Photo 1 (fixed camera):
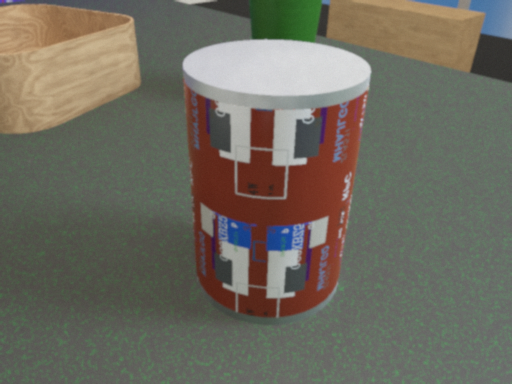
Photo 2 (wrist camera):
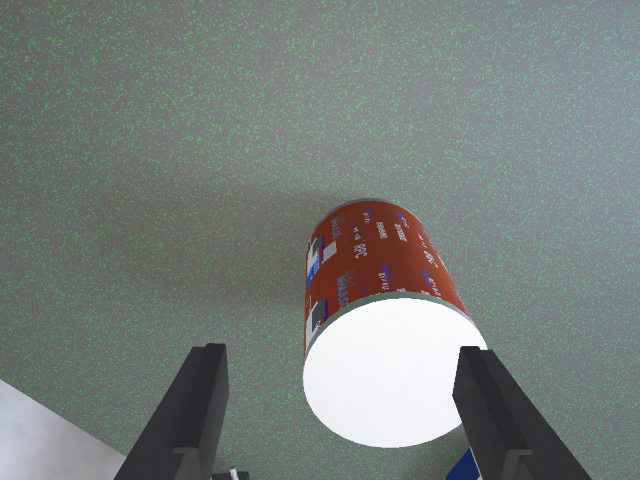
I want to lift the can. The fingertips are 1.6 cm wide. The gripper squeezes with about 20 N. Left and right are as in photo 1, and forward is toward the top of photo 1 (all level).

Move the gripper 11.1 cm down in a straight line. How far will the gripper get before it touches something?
About 4.0 cm
